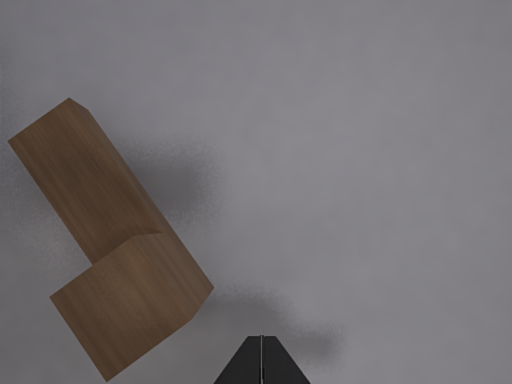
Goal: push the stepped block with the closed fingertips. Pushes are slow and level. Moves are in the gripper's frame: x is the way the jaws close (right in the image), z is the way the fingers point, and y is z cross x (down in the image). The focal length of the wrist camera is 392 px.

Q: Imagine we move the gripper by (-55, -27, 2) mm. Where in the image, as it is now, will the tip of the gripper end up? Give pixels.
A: (125, 281)

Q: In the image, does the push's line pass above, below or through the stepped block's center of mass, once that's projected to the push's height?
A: Below it

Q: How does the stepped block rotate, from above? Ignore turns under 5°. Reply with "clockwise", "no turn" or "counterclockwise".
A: clockwise
